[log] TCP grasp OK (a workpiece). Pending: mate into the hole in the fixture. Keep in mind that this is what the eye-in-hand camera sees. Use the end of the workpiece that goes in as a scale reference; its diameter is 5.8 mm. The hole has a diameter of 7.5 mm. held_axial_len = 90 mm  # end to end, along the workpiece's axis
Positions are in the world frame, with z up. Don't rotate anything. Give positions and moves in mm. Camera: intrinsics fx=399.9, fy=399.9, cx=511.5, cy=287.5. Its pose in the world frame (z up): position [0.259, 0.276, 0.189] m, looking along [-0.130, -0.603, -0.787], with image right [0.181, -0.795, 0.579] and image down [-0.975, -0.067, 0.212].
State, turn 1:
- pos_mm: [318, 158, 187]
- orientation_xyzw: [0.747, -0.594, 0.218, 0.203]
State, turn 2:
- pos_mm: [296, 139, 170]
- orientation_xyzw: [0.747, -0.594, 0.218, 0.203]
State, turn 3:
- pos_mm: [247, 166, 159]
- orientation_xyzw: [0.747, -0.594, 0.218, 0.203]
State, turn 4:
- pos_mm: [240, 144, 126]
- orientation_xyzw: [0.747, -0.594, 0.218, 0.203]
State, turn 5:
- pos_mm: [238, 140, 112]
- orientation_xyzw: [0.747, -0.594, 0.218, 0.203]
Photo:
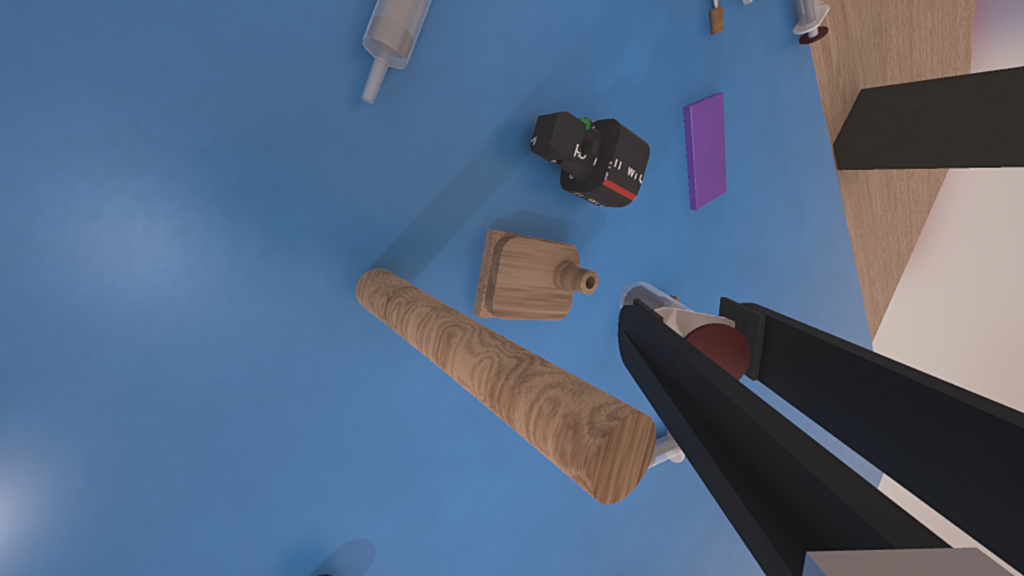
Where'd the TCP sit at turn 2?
[296, 139, 170]

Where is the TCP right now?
[238, 140, 112]

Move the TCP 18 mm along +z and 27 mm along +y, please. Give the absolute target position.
[238, 167, 130]

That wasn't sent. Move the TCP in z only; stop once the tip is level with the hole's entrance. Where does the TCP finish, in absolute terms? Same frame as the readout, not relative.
[238, 140, 90]
